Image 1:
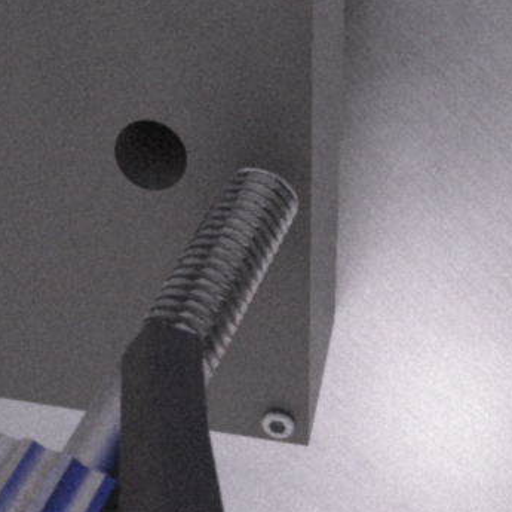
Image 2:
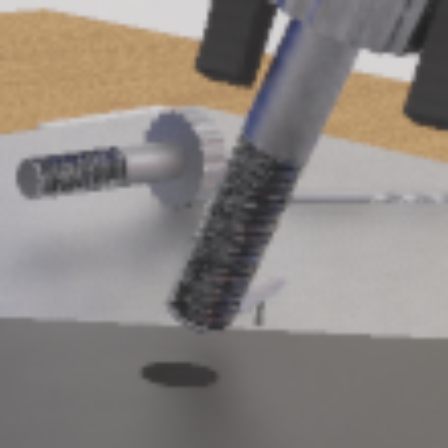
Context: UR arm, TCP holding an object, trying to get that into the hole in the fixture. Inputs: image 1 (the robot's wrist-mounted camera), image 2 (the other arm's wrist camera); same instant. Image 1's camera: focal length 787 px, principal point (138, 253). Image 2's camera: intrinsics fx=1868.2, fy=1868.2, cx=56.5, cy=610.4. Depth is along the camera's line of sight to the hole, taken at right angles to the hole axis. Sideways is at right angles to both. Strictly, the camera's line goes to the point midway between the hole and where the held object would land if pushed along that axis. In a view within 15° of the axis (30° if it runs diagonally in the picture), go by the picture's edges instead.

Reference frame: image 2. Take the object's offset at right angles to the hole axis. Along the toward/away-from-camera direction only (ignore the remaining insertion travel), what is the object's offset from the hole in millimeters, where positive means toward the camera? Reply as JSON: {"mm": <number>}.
{"mm": -19.4}
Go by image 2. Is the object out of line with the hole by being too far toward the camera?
No
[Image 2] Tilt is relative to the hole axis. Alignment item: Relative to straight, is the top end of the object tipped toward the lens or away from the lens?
The top end is tipped 11° toward the lens.
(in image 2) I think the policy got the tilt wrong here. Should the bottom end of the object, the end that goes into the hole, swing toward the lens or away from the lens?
toward
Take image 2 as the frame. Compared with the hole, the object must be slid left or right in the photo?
Left
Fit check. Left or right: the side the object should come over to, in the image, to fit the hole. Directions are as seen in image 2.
Left
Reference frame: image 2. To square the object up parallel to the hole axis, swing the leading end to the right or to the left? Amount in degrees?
18° right
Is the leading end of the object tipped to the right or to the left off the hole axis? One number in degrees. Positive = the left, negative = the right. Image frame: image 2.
18
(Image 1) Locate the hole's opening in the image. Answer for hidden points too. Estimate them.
(150, 156)
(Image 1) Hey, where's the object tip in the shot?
(262, 194)
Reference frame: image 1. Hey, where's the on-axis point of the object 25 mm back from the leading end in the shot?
(193, 316)
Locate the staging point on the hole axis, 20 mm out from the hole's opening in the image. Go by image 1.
(107, 213)
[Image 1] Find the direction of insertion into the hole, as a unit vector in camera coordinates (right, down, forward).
[0.32, -0.51, 0.80]
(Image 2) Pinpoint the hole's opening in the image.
(179, 374)
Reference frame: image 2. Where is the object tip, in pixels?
(197, 315)
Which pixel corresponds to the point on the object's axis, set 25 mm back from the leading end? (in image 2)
(257, 183)
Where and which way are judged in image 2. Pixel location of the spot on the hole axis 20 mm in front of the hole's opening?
(189, 249)
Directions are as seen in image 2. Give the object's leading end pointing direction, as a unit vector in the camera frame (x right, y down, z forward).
[-0.33, 0.74, 0.58]
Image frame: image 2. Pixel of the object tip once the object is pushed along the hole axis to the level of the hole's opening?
(195, 338)
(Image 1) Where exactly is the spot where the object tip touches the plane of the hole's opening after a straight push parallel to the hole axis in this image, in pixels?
(267, 183)
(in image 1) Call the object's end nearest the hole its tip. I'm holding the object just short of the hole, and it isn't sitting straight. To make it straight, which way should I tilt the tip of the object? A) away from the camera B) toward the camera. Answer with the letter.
A
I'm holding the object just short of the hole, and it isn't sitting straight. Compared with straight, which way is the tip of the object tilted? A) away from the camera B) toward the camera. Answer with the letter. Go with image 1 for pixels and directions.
B
